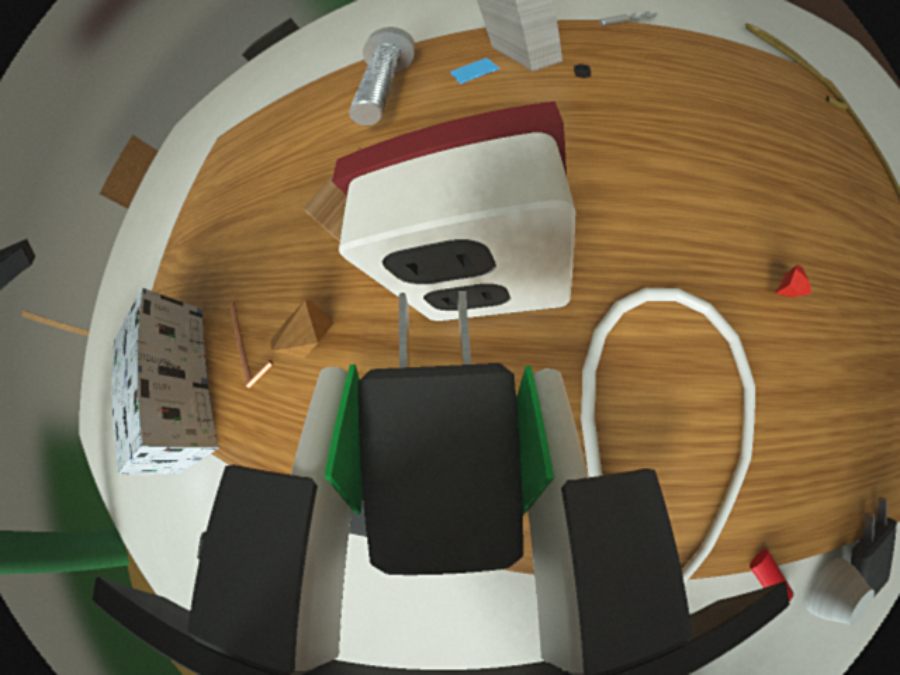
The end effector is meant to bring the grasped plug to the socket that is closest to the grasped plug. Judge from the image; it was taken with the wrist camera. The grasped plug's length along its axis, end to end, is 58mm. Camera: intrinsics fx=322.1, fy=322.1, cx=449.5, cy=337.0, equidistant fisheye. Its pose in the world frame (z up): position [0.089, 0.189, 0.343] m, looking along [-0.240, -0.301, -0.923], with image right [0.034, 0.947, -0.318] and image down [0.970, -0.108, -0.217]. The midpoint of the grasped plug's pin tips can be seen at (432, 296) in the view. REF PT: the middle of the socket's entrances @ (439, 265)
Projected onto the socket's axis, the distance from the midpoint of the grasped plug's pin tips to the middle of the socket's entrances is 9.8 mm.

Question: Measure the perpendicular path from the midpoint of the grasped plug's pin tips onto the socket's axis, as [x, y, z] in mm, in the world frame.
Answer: [0.0, 0.1, -4.8]
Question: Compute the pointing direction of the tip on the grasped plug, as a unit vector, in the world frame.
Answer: [-1.00, -0.02, 0.00]
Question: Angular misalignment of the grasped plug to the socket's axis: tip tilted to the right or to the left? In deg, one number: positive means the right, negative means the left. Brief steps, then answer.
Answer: Tip at (432, 296)
50 mm back along its center line: (444, 529)
If it were straight, that would be at (436, 528)
The difference has a component of 7.9 px to the right
At about 4.86 px/mm, that's 7.9 / 4.86 = 1.6 mm
Its back end leans asin(1.6 / 50) = 2° that way, so its tip points to the left
Answer: -2
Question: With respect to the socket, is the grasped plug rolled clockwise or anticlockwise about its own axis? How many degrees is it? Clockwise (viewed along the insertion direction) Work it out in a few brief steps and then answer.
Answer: Across its tip, its midline runs from (400, 297) to (464, 294)
Matched to the socket, that would run from (403, 301) to (463, 290)
So it's rolled about 20° clockwise
Answer: 20° clockwise
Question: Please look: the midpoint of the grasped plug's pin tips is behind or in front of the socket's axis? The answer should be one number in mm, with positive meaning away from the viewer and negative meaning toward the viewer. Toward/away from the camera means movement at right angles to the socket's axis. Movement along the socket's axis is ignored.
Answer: -4.5
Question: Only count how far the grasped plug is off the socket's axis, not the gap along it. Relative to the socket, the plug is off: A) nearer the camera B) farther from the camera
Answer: A
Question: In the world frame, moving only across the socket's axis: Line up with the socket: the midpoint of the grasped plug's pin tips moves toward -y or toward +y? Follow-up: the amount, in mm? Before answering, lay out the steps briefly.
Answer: Move to the right ≈ 1.8 mm, along [0.01, 0.94, -0.35]
Move away from the viewer ≈ 4.5 mm, along [0.00, -0.35, -0.94]
y: 1.8 × 0.94 + 4.5 × -0.35 = 0.1 mm
Answer: 0.1 mm +y
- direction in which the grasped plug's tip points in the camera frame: [-0.06, -0.97, 0.25]
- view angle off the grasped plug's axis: 68°
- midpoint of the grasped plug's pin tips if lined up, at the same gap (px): (440, 302)
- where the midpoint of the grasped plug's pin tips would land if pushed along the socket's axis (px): (432, 256)
